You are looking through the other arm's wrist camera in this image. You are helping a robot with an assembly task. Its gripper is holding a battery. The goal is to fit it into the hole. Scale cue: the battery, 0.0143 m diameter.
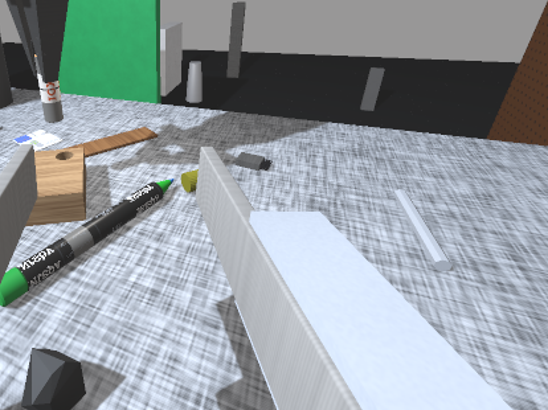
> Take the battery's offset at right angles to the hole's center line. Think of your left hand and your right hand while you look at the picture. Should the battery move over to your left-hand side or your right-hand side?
It should move over to the right-hand side.
